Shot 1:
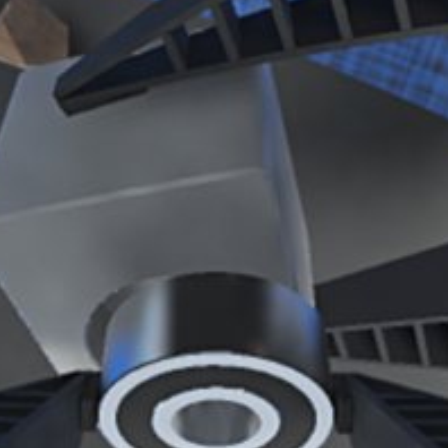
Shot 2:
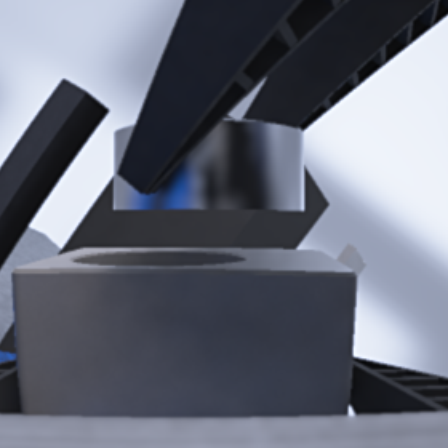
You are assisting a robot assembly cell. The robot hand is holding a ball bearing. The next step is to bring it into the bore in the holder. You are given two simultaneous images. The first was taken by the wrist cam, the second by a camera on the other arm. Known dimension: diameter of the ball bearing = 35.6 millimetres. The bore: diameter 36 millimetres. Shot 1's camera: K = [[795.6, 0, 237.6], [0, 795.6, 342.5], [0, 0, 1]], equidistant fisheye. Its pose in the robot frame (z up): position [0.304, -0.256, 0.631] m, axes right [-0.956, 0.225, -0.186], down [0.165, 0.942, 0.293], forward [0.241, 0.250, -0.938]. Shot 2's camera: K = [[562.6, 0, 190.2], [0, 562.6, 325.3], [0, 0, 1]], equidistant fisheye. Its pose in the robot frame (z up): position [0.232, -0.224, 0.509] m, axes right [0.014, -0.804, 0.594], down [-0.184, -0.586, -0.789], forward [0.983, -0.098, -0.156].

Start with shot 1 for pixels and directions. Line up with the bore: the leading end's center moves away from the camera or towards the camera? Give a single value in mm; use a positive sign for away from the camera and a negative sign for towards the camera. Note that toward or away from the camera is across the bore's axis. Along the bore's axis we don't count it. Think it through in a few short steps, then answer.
Shot 1: leading end at [216, 347], bore at [185, 344]
Shot 2: leading end at [208, 208], bore at [159, 256]
Let g be the gap along the axis, d the offset away from shot 1's camera, and s the offset to the right in shot 1
s ≈ 5.2 mm
In shot 1 it looks 0.2 mm out along the axis: 0.79 g + 0.61 d - 0.01 s = 0.2
In shot 2 it looks 9.3 mm across the axis (right is positive): -0.91 d - 0.41 s = 9.3
Solving: g = 10.0 mm, d = -12.6 mm
So: 12.6
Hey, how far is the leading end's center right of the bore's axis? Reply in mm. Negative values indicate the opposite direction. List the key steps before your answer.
Leading end at [216, 347], bore at [185, 344]
Gap along the axis ≈ 10.0 mm
Pushed straight in, it lands at [216, 300]
Its miss has a component of 29.9 px right
Scale that way ≈ 5.74 px/mm
Offset = 29.9 / 5.74 = 5.2 mm
So: 5.2
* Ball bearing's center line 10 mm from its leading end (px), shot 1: [216, 399]
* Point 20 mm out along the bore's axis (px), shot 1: [182, 440]
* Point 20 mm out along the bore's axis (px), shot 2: [159, 160]
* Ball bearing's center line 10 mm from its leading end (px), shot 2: [208, 155]
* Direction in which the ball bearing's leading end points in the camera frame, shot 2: [0.00, 0.98, 0.21]
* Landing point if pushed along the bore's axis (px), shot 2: [208, 261]
